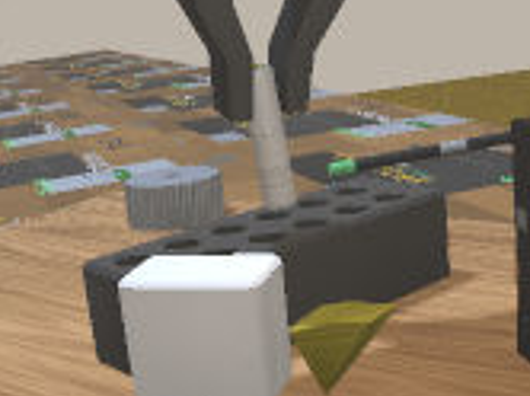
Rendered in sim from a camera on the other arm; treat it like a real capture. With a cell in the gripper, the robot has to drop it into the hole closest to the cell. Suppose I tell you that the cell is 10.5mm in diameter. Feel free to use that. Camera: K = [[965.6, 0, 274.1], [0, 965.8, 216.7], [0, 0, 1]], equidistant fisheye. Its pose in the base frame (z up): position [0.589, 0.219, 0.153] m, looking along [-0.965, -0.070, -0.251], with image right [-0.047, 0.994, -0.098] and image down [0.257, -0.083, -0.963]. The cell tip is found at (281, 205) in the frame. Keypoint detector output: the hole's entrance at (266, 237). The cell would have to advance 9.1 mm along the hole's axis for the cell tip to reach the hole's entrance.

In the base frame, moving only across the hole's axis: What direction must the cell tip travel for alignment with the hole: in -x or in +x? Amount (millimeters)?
Hard to tell from this view: probably between 8 mm -x and 7 mm +x. I'd look again from closer, or from another side.
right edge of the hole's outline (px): (285, 235)
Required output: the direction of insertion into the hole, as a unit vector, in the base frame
[0.00, 0.00, -1.00]
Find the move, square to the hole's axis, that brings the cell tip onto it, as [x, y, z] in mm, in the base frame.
[3.1, -5.2, 0.0]
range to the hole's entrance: 30.4 cm
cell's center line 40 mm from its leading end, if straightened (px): (268, 79)
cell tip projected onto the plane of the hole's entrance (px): (283, 233)
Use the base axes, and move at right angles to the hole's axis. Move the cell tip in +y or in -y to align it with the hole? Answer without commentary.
-y
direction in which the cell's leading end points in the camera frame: [0.18, 0.96, 0.21]
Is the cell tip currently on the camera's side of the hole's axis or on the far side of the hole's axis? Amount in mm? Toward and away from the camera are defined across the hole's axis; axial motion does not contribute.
Unclear from this view: probably between 8 mm to the camera's side and 8 mm to the far side. I'd look again from closer, or from another side.
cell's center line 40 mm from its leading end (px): (257, 80)
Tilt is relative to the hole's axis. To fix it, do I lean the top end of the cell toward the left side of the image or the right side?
Right side
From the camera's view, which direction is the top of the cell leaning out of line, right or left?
Left
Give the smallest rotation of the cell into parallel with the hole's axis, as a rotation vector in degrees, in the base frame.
[-5, 2, 0]
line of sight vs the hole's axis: 74°
